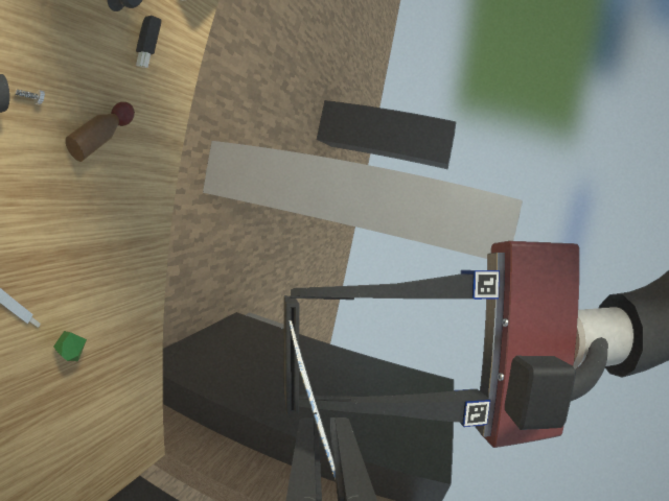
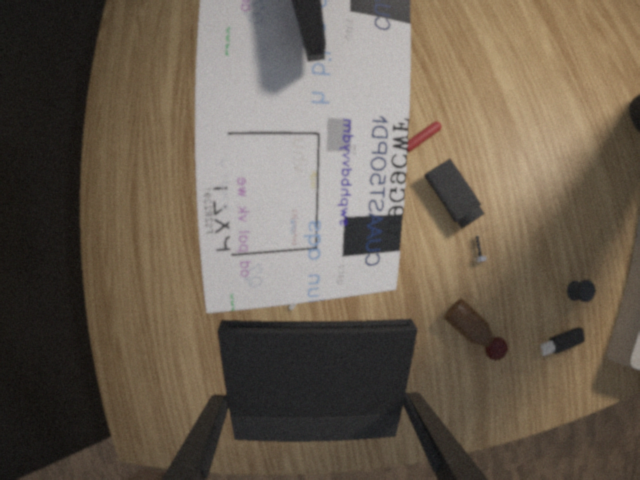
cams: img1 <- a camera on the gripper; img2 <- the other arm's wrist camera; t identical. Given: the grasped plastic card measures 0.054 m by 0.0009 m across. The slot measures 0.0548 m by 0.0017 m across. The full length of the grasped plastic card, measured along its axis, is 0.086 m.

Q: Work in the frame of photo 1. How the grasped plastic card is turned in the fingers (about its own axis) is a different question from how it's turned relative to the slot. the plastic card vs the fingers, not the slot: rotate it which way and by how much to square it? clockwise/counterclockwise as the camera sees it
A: clockwise, 16°
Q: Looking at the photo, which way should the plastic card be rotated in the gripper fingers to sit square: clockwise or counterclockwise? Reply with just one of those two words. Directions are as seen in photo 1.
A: clockwise
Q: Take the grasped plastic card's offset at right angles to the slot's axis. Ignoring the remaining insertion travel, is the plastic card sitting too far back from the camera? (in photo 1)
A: Yes.
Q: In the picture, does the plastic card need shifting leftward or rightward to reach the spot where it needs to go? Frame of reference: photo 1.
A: It needs shifting leftward.
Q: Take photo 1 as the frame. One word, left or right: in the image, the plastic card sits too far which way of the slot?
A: right
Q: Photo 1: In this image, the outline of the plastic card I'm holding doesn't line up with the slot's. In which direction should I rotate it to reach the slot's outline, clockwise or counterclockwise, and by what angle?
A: Clockwise, 16°.
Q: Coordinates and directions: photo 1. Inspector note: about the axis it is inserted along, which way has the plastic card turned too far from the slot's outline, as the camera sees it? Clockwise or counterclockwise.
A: counterclockwise
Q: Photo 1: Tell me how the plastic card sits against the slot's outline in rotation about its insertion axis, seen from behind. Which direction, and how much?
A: Counterclockwise, 16 degrees
